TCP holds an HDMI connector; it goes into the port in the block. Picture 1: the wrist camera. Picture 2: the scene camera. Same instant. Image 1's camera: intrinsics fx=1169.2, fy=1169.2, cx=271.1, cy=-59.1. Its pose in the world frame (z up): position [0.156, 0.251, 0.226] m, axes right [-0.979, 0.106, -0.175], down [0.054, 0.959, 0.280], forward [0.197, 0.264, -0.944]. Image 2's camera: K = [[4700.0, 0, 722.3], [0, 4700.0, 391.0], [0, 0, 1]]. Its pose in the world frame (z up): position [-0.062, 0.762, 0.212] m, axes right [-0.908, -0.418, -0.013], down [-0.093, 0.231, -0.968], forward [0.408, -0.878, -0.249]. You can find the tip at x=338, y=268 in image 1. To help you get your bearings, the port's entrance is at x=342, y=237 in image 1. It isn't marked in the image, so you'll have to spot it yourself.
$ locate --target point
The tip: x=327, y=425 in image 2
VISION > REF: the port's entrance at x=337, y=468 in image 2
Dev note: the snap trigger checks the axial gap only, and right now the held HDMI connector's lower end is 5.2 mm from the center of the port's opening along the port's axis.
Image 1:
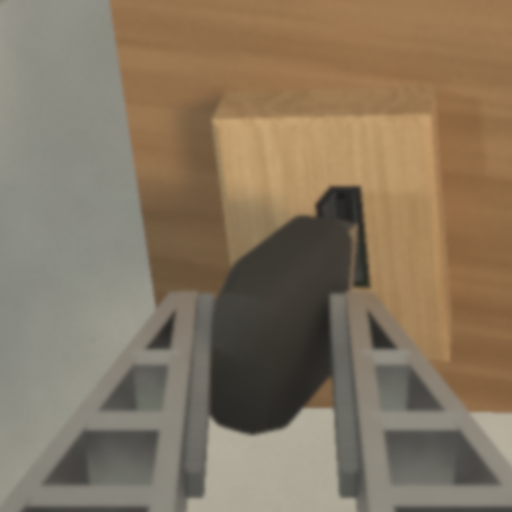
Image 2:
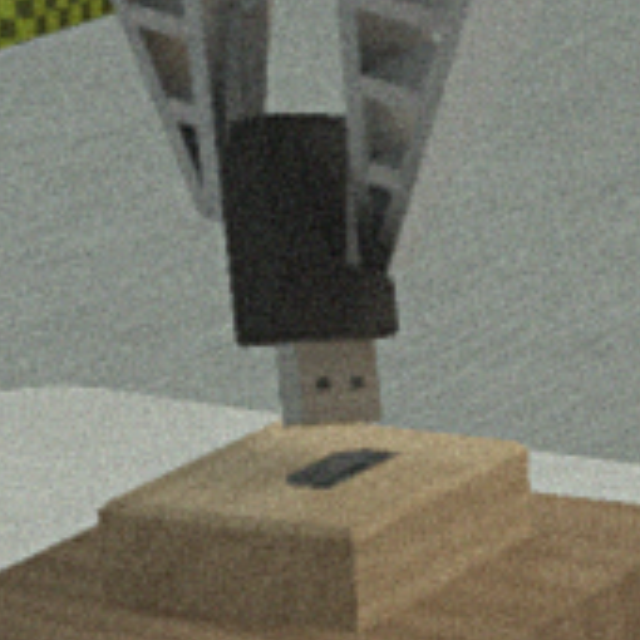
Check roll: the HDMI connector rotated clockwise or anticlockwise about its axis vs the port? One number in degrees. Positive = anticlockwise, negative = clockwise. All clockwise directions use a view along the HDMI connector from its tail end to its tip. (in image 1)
-7

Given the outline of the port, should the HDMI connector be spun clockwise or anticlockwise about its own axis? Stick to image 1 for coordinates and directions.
Anticlockwise

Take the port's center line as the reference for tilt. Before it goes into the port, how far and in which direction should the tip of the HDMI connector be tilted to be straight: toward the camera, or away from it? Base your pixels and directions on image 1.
9° toward the camera

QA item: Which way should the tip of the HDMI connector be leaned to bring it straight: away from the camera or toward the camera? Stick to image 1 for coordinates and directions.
The tip should be leaned 9° toward the camera.

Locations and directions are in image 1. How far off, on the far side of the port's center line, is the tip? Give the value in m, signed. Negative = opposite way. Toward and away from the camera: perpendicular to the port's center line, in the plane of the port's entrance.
0.0017

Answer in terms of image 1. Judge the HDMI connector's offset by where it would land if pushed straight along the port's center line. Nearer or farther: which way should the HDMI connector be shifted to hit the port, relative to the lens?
Nearer

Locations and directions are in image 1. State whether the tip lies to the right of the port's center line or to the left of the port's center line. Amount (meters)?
Right, 0.0005 m
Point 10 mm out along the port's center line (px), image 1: x=333, y=276
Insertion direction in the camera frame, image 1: [0.17, -0.28, 0.94]
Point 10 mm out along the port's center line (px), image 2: x=334, y=378
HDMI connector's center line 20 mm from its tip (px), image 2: x=308, y=239
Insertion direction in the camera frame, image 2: [0.01, 0.97, 0.25]
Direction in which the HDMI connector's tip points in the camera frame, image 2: [0.10, 0.99, -0.04]
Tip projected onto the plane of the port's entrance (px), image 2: x=329, y=472
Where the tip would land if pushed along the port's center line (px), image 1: x=343, y=248
